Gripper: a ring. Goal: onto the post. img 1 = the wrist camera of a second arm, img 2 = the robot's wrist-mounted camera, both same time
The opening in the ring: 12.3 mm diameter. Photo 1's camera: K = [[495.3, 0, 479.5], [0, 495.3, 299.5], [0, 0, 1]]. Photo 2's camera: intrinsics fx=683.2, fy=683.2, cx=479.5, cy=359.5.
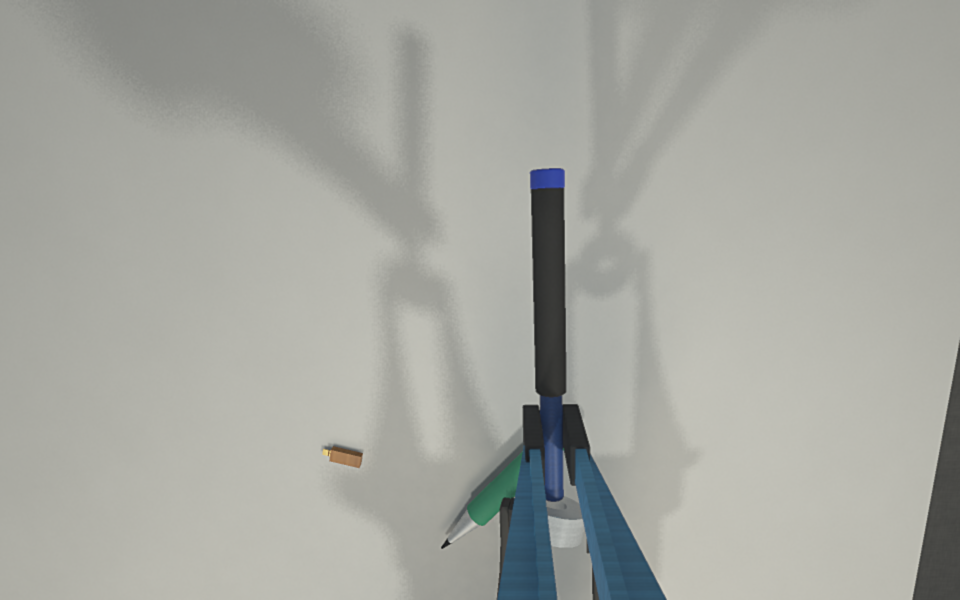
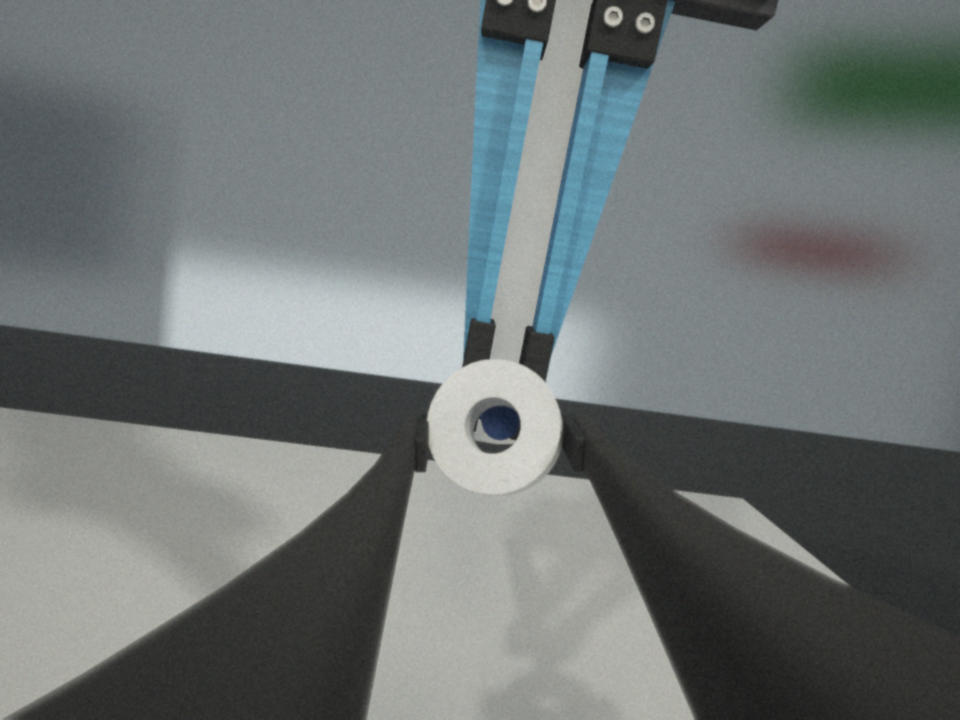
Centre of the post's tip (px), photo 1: (552,495)
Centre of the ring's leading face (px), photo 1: (552,503)
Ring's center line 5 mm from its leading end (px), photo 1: (550,515)
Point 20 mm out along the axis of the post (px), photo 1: (553,539)
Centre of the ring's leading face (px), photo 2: (499,431)
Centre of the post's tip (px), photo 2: (500,421)
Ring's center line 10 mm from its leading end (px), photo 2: (493,426)
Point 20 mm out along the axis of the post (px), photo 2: (505,432)
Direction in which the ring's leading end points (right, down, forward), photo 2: [0.17, 0.23, 0.96]
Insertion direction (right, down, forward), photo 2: [-0.02, -0.02, 1.00]
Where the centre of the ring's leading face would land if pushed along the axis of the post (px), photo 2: (499,429)
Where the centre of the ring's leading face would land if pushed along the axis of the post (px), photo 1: (552,493)

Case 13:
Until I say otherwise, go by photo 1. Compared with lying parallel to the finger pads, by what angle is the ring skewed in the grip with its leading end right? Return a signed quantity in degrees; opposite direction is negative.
10.7

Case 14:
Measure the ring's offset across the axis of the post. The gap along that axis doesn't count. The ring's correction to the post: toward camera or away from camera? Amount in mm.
Toward camera, 1.9 mm.

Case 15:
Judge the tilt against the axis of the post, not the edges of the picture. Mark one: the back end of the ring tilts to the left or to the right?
left

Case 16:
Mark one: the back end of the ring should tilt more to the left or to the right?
right

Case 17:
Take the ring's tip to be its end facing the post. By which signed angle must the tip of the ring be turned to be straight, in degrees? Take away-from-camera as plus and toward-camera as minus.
-13.6°

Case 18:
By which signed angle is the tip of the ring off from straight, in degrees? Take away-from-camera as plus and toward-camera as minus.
+13.6°

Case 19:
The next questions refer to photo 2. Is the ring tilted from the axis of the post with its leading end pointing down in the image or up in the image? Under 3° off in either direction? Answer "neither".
Down

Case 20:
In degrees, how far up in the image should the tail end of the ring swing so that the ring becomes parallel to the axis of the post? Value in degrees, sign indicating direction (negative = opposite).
-14.5
